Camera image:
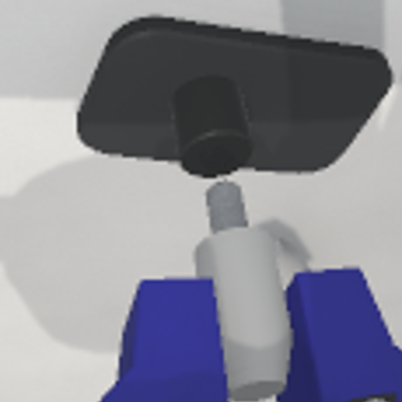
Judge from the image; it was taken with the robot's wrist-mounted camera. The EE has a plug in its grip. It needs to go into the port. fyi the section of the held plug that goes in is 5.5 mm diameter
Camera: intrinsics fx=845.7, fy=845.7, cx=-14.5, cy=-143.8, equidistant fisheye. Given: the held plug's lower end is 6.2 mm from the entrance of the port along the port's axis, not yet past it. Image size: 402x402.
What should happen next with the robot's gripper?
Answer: It's lined up and straight, so push it straight in.
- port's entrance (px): [217, 156]
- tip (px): [222, 188]
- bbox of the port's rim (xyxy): [198, 144, 236, 168]
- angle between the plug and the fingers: 0 deg
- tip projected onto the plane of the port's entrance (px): [216, 156]
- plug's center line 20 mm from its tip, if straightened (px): [242, 302]
